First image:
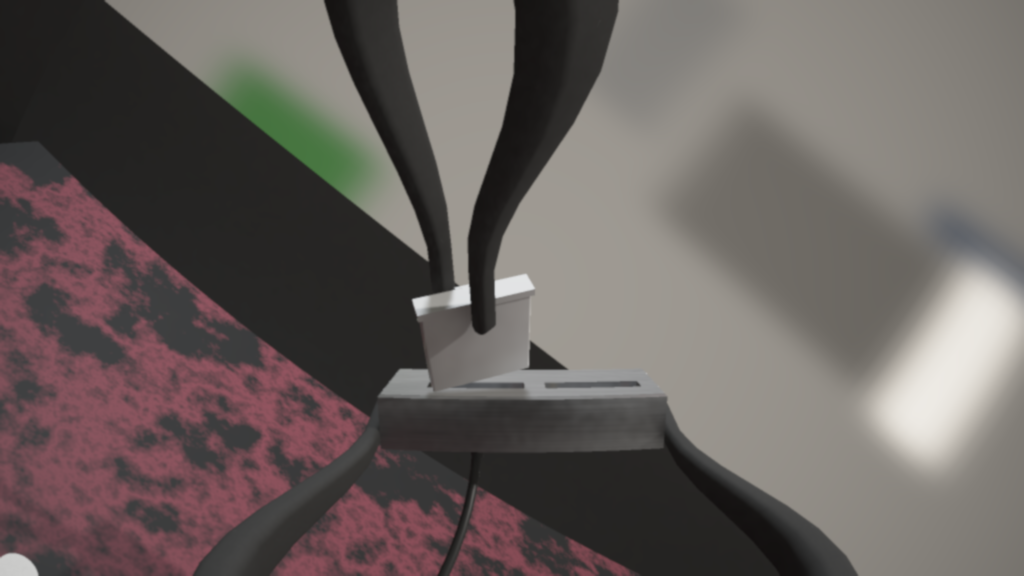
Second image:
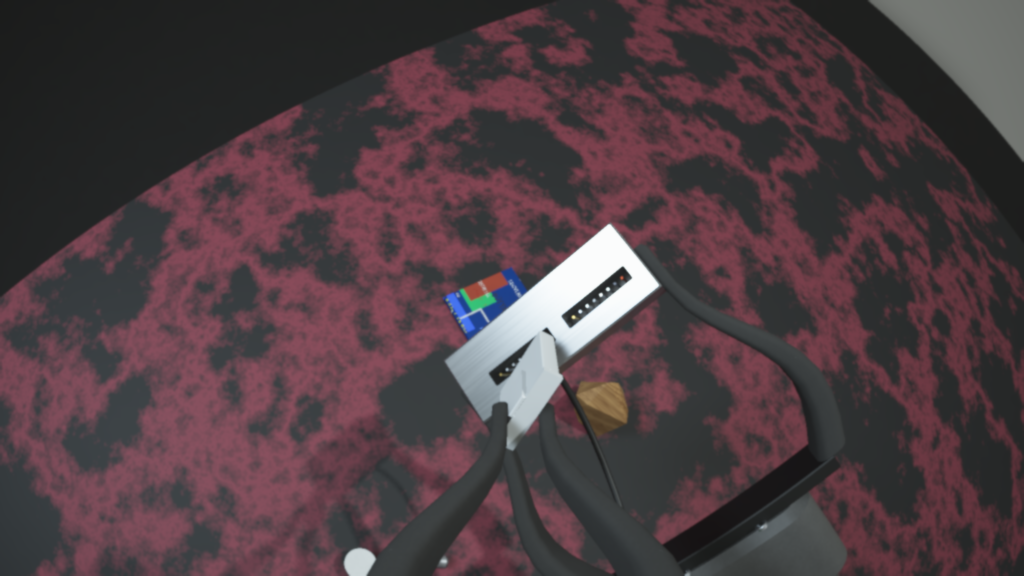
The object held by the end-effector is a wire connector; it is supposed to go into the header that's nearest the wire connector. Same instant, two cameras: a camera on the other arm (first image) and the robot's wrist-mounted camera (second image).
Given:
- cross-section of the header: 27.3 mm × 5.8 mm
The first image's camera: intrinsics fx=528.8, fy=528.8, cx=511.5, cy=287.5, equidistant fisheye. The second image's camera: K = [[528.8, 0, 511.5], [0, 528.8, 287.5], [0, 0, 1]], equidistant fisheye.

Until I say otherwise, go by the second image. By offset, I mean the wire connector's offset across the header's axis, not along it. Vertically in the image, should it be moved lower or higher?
Higher

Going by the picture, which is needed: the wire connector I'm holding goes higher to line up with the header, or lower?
higher

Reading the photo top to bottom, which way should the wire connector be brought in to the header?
Toward the top

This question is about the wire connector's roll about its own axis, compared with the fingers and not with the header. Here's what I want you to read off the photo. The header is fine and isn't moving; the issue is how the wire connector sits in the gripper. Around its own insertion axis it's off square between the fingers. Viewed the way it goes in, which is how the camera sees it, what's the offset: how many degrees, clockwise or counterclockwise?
28 degrees clockwise

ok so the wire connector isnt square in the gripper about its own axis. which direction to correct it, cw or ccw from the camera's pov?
ccw

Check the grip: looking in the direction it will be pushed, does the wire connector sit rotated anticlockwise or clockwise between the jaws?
It sits rotated clockwise between the jaws.

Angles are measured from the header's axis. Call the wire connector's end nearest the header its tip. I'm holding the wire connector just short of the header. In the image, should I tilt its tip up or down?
Down

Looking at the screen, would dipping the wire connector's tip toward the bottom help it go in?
Yes

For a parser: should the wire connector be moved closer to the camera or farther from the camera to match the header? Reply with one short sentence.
It should be moved farther from the camera.

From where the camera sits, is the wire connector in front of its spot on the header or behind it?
in front

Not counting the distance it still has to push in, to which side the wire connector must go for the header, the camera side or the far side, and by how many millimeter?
To the far side, 3.5 mm.

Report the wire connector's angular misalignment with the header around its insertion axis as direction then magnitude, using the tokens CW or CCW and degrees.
CCW 19

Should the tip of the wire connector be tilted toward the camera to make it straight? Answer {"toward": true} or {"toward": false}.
{"toward": true}

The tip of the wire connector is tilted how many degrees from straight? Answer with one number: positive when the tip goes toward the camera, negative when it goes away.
-21°
